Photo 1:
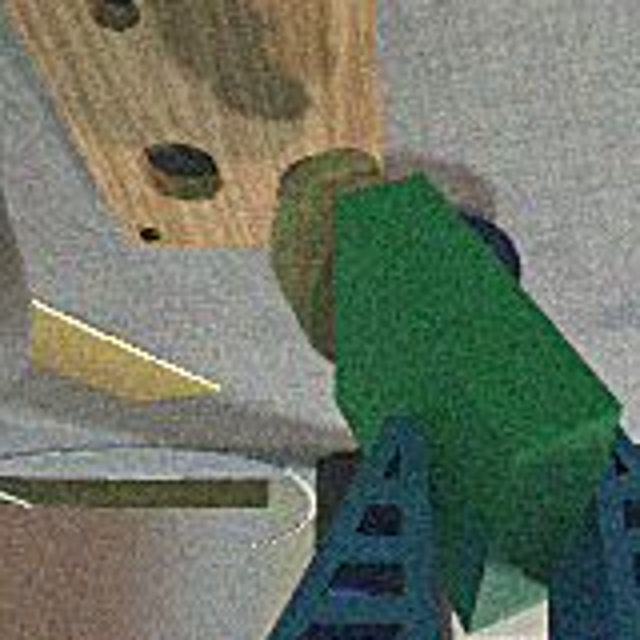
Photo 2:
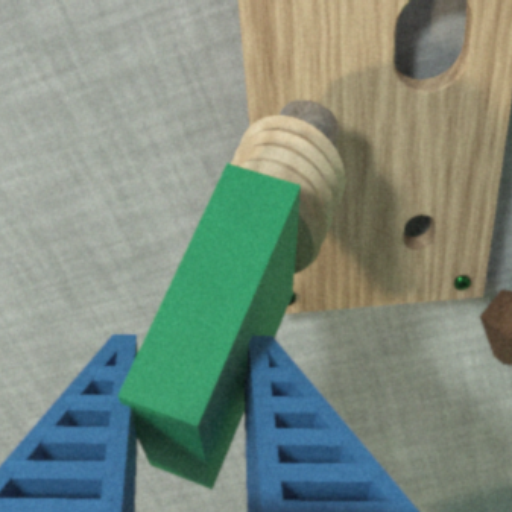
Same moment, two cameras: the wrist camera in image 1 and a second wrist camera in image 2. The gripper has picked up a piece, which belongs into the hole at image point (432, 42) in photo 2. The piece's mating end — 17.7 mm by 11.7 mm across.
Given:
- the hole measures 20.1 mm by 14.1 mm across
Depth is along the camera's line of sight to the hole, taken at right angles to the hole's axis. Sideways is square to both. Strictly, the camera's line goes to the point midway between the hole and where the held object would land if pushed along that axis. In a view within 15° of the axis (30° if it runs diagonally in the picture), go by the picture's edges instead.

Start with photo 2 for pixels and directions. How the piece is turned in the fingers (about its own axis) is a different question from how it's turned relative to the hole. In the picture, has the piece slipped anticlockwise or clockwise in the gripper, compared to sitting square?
anticlockwise
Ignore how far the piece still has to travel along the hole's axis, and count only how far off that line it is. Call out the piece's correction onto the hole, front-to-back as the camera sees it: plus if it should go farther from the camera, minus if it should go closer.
-2.6 mm
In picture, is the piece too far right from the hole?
No
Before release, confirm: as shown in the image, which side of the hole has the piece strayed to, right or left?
Left
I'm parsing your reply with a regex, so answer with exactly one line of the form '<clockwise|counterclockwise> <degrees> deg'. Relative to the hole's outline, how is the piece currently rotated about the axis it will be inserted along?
clockwise 8 deg
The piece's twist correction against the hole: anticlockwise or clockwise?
The twist correction is anticlockwise.
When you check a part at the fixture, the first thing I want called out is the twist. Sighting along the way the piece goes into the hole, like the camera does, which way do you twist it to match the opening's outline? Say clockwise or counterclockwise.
counterclockwise
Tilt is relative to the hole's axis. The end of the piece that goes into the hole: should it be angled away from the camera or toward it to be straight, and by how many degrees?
Away from the camera, 15°
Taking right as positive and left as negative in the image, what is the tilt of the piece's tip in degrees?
29°
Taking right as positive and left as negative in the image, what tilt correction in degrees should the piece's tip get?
-29°
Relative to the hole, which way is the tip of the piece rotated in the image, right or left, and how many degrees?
Right, 29 degrees
